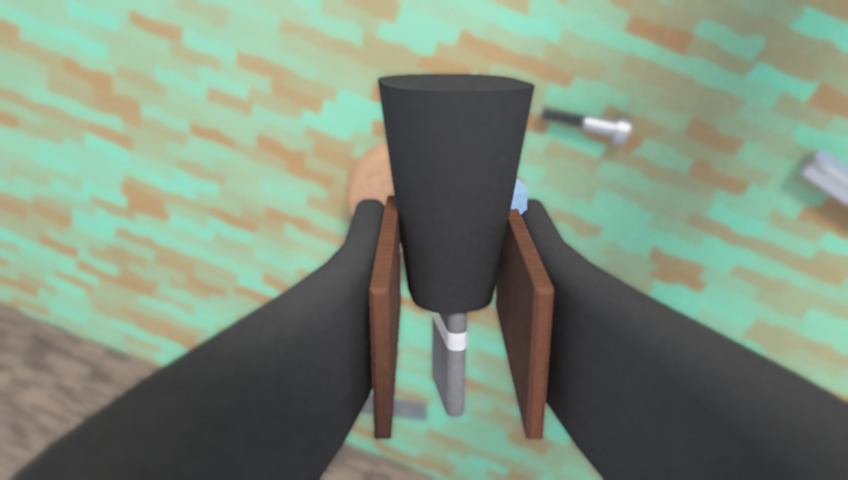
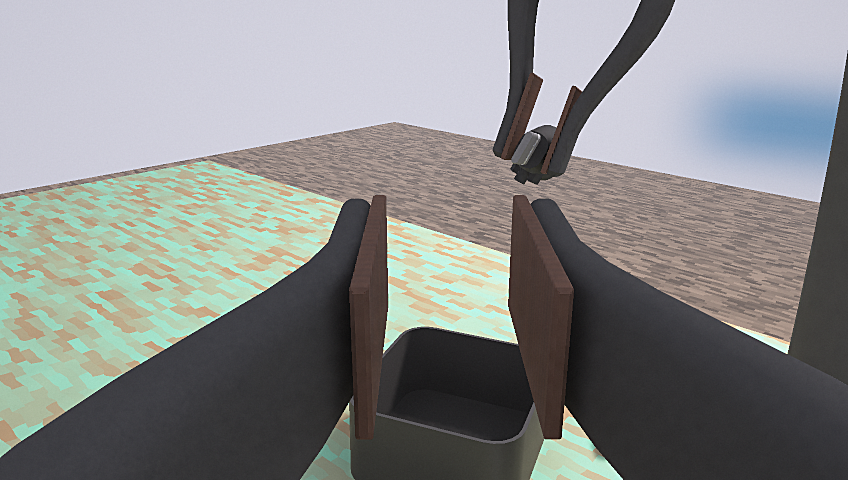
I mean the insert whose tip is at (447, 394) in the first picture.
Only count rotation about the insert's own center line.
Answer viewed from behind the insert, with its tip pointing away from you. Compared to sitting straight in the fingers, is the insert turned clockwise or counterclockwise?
Counterclockwise
